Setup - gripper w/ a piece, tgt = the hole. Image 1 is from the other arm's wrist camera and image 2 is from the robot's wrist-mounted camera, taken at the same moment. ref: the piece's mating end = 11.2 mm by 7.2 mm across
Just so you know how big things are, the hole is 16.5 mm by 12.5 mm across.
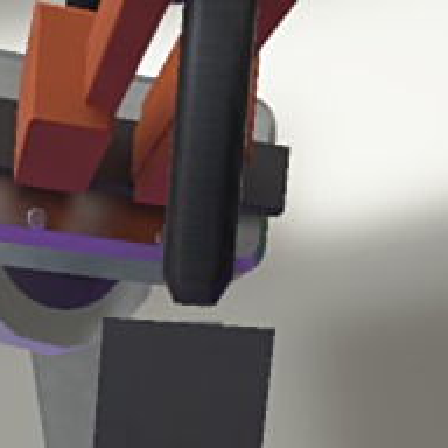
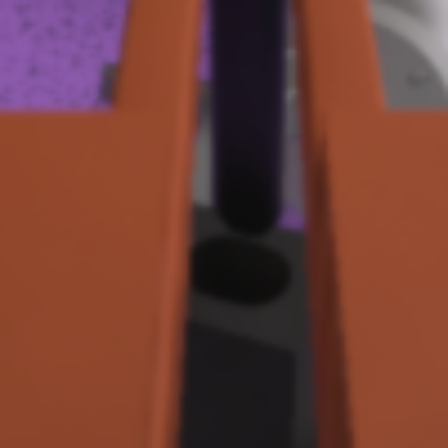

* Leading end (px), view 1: (195, 303)
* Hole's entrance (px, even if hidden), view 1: (193, 331)
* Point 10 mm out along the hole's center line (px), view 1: (199, 267)
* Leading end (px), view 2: (248, 225)
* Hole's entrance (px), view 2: (236, 269)
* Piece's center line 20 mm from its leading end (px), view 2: (248, 121)
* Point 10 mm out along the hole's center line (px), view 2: (236, 216)
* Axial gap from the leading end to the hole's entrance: 3.7 mm
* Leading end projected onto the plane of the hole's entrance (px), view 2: (247, 244)
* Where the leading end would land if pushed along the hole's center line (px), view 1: (192, 327)
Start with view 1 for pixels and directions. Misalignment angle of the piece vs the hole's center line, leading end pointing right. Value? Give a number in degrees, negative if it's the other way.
0.6
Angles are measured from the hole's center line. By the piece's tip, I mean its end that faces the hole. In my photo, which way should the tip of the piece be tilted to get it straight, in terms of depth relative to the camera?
Away from the camera
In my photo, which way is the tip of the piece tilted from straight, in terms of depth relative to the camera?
Toward the camera
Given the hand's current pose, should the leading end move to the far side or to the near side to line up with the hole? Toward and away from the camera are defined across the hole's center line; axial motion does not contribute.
Far side
